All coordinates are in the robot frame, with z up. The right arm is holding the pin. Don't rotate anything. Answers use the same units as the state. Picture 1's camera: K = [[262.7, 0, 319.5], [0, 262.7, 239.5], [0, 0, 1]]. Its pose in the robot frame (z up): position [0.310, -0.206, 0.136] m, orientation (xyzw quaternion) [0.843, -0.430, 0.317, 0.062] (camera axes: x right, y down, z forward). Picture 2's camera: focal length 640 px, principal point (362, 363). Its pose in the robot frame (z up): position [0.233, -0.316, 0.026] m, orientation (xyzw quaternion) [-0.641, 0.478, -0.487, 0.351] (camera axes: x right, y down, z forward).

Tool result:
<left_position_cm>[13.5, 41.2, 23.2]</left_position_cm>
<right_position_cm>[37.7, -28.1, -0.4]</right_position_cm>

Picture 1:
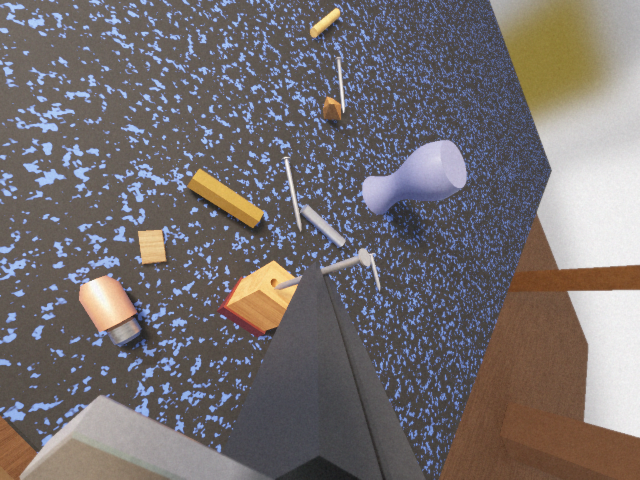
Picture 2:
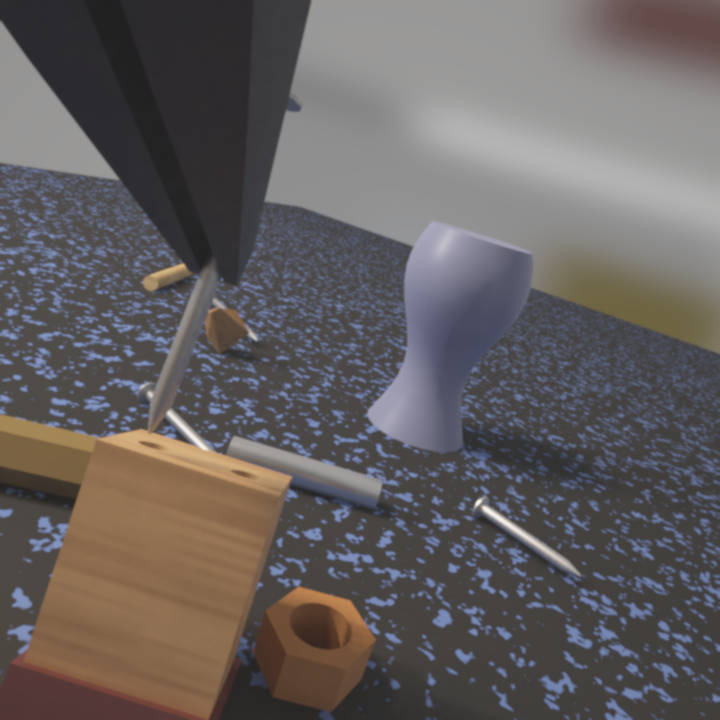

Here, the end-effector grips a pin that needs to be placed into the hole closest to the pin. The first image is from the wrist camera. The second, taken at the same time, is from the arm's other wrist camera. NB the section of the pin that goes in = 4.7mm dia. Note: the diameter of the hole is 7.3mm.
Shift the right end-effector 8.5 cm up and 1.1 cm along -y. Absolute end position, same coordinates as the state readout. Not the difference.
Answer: [37.7, -29.2, 8.1]
